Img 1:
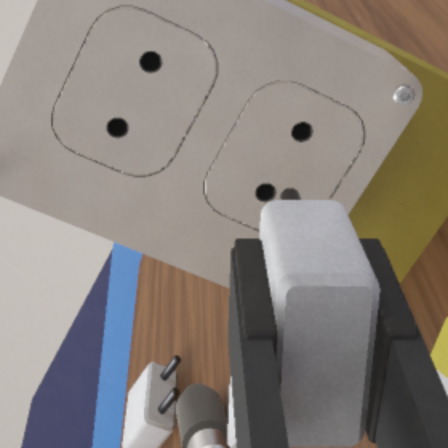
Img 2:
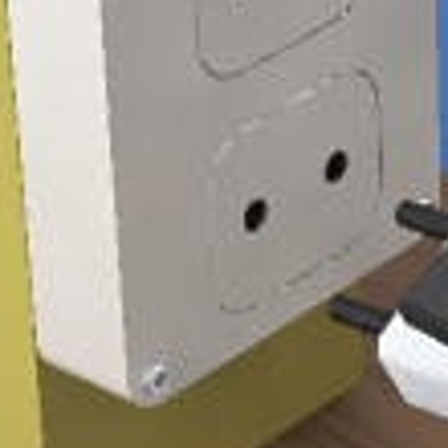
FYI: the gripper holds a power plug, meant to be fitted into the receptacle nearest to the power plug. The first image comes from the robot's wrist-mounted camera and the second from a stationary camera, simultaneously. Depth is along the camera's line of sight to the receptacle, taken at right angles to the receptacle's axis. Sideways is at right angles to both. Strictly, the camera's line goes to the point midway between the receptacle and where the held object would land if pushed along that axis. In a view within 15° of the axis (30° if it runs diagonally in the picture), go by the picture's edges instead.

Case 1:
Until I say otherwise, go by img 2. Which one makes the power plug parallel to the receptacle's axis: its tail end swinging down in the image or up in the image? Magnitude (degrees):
Down, 3°
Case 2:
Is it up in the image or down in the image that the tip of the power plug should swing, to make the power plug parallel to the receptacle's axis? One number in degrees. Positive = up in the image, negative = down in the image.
+3
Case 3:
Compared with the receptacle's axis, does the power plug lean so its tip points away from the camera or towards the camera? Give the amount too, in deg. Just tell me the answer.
Away, 2°
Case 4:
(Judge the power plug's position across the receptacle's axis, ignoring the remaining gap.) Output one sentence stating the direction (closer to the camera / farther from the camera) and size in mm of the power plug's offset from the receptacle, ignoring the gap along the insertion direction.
The power plug is 5.3 mm closer to the camera.
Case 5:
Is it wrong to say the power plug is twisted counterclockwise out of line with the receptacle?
No
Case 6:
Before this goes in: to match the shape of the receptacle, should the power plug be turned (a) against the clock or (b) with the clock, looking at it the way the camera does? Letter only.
b
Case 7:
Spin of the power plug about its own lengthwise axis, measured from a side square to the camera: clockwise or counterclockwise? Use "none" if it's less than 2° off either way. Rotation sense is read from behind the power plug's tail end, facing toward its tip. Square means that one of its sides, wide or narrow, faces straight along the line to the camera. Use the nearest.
Clockwise
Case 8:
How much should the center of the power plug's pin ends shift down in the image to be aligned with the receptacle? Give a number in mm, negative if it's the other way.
-5.3
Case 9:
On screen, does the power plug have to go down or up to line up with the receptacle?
Up
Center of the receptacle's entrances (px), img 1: (283, 162)
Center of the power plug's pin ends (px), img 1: (287, 233)
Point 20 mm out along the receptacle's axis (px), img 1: (299, 201)
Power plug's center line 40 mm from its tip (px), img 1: (319, 352)
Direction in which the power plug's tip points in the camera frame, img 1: [0.01, -0.31, 0.95]
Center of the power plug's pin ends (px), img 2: (368, 258)
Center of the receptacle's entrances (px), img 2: (296, 190)
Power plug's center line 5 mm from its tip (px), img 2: (393, 267)
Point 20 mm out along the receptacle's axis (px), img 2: (391, 231)
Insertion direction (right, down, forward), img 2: [-0.76, -0.30, 0.57]
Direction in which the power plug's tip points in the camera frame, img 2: [-0.76, -0.24, 0.60]
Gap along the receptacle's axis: 21.7 mm
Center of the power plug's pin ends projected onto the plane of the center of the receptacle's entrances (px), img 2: (264, 214)
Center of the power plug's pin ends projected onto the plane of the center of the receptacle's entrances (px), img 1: (272, 187)
